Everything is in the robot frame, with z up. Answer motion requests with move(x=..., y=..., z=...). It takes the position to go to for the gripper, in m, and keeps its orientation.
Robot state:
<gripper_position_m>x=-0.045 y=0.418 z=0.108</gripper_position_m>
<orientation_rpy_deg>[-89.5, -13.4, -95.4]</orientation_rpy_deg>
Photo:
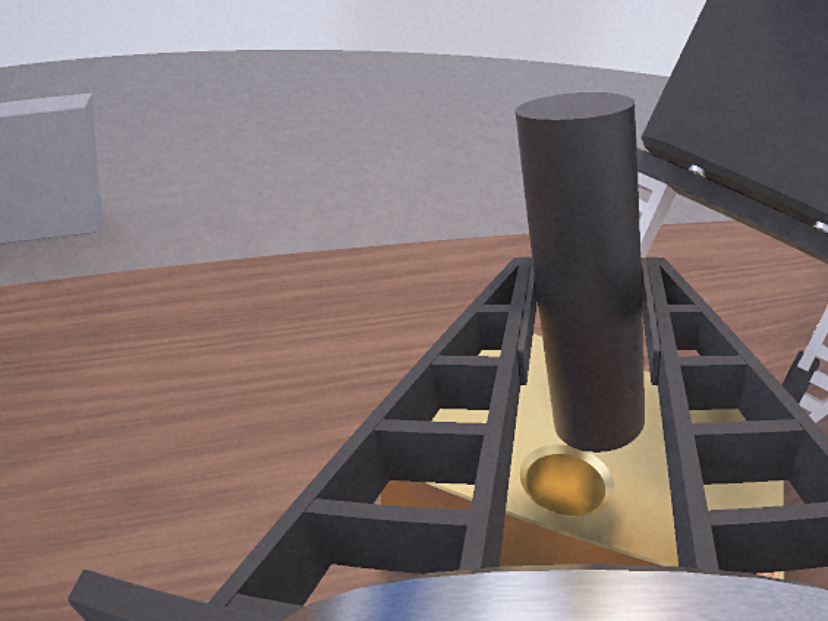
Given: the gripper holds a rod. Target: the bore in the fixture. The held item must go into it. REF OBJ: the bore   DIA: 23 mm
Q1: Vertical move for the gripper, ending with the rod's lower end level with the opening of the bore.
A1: move(x=-0.045, y=0.418, z=0.080)
